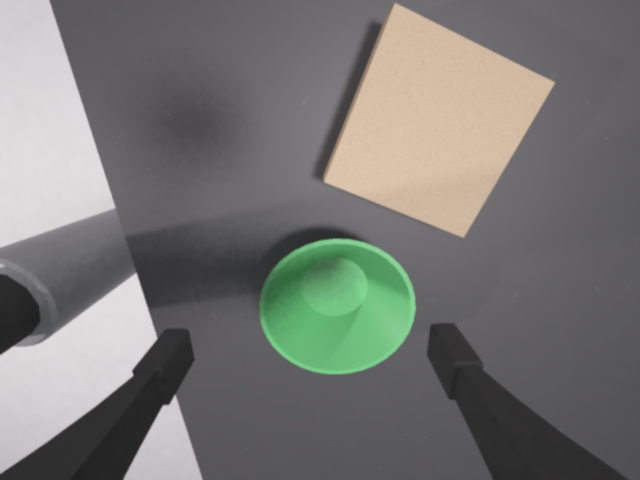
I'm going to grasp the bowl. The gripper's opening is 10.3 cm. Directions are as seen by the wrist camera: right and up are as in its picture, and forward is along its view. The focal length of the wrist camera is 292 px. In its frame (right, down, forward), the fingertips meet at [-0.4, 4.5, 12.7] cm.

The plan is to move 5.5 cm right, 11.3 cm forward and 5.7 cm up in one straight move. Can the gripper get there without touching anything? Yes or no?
No

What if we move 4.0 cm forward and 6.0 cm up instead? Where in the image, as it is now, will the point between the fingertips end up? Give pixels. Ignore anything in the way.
[312, 214]

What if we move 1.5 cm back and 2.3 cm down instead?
[308, 416]

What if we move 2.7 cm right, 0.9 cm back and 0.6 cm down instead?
[374, 364]

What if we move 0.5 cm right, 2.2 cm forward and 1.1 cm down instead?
[321, 349]

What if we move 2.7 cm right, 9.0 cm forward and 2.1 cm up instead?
[350, 272]

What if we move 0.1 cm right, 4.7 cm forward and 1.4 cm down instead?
[313, 337]

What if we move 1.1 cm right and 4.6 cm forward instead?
[330, 315]
